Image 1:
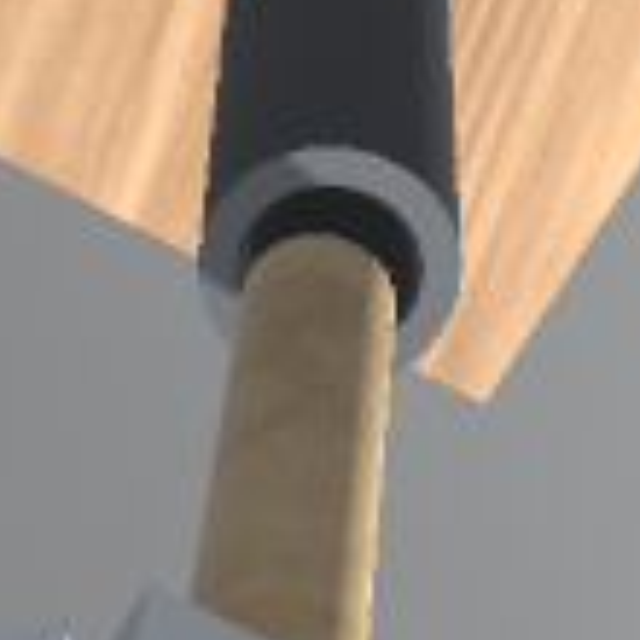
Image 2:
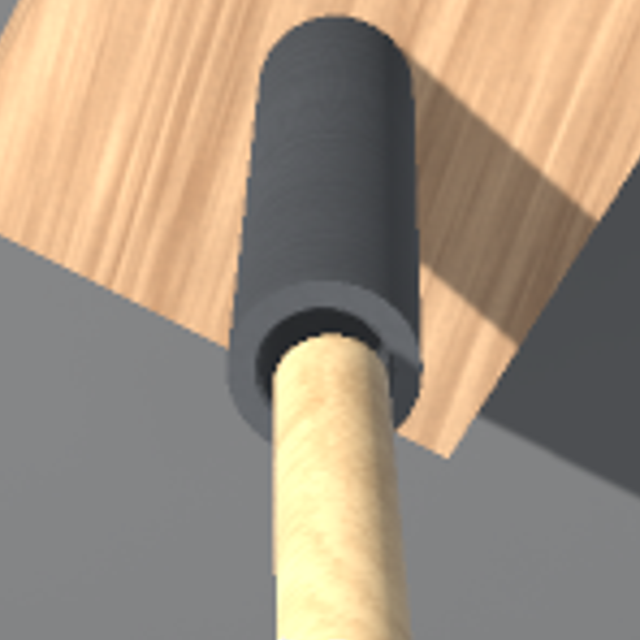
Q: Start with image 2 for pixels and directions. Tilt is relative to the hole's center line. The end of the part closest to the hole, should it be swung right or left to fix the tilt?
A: It should be swung right.
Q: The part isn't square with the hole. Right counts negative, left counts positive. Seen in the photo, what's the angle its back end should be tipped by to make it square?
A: 2°
